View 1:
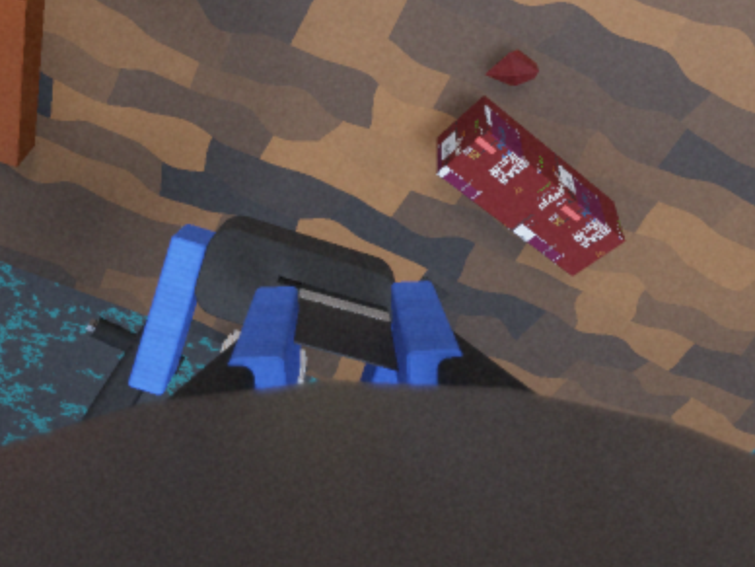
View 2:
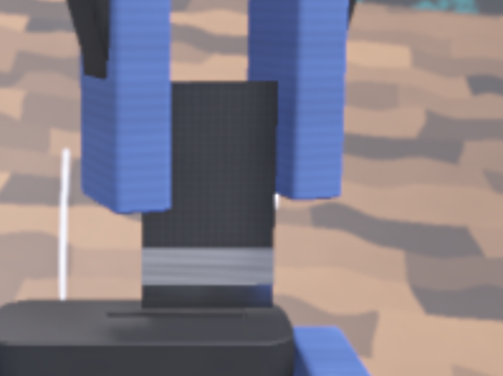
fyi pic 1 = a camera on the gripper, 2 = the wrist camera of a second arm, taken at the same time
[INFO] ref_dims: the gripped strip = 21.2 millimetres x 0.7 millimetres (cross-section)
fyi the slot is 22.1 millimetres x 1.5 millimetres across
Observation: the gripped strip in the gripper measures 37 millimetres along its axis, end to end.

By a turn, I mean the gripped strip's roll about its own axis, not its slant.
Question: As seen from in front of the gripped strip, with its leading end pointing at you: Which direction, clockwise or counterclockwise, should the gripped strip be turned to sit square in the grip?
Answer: Clockwise

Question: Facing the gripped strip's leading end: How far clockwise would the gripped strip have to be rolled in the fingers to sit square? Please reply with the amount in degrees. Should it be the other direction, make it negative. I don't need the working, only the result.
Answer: 18

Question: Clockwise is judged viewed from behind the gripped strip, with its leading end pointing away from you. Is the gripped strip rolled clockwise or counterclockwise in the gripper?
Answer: Clockwise

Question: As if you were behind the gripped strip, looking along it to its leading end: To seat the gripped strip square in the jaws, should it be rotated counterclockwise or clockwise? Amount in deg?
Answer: Counterclockwise, 18 deg
